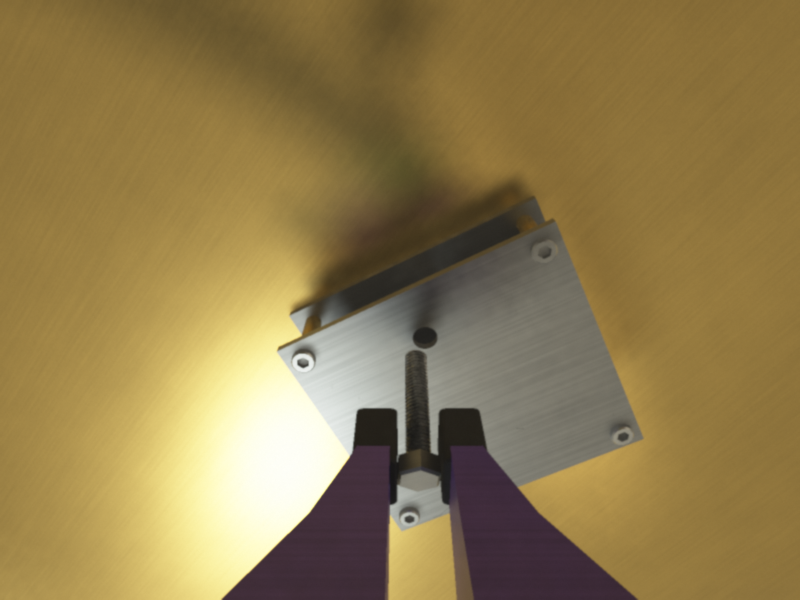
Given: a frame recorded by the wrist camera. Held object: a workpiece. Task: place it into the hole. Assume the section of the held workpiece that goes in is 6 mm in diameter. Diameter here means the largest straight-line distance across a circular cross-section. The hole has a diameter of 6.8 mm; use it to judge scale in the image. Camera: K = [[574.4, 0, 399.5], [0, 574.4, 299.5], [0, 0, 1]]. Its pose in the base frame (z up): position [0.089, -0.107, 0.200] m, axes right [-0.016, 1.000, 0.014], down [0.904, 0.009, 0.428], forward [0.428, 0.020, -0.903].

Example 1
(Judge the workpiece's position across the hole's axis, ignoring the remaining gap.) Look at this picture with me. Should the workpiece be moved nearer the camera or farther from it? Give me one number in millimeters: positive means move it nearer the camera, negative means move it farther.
+2.1 mm
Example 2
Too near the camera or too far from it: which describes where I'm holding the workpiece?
Too far from it.
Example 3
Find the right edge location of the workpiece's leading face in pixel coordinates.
(426, 355)
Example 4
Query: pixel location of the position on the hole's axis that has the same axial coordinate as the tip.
(426, 348)
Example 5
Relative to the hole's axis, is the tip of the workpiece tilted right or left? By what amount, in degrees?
Right, 3°
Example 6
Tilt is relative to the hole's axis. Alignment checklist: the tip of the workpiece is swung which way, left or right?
right
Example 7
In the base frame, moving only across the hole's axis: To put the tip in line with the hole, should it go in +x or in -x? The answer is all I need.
-x
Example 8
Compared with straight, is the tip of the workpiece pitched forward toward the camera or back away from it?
The tip is pitched forward toward the camera.
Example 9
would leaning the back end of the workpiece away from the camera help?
no
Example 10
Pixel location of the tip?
(415, 356)
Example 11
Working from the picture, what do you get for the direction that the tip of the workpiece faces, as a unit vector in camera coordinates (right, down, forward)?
[0.00, -0.70, 0.72]
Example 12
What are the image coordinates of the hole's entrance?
(425, 338)
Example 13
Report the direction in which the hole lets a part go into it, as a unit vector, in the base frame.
[0.00, 0.00, -1.00]
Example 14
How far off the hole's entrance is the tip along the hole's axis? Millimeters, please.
5.7 mm
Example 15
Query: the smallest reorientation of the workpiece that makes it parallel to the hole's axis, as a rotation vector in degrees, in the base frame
[0, -19, 0]
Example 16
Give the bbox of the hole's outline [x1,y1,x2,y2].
[412, 327, 437, 348]
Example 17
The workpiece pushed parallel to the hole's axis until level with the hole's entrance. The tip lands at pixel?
(415, 345)
